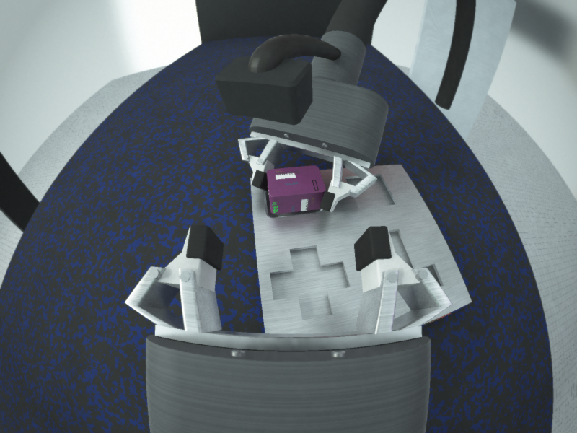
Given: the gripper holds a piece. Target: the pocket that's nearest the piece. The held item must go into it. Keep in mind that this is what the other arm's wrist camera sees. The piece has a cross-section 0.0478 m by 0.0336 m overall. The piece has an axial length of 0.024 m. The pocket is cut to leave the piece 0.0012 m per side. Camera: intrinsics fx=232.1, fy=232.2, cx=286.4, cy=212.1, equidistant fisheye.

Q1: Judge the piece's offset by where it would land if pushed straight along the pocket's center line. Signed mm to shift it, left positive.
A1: 2 mm

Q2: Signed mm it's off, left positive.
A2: -2 mm

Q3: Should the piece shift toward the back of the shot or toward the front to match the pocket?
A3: Toward the back

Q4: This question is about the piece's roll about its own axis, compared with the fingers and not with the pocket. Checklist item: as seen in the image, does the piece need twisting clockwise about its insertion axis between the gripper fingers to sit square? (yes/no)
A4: Yes

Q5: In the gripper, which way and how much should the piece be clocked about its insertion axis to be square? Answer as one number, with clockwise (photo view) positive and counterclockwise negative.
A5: 31°

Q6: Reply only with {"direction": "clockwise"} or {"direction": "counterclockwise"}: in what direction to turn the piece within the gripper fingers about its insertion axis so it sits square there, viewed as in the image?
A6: {"direction": "clockwise"}
